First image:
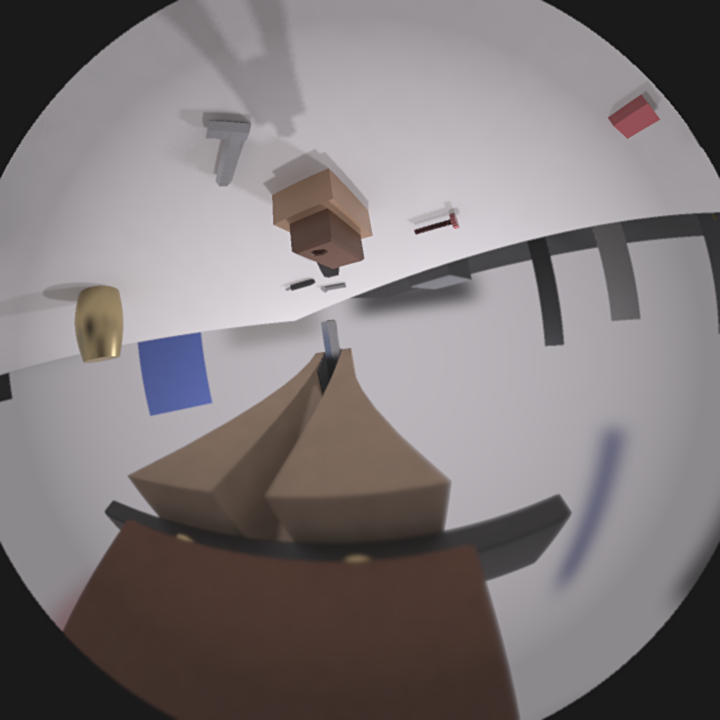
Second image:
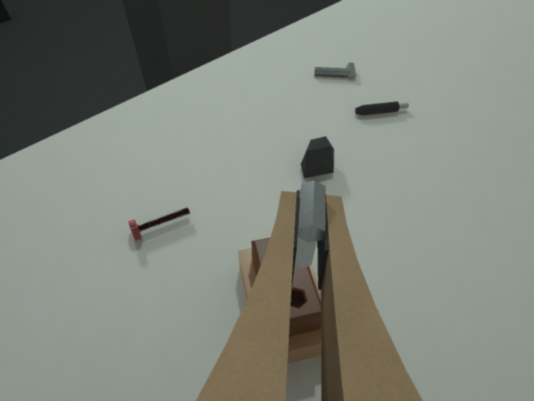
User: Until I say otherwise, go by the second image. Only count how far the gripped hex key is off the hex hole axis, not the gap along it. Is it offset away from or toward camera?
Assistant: Toward
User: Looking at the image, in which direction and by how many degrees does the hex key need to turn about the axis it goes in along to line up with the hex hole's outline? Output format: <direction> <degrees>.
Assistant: counterclockwise 19.2
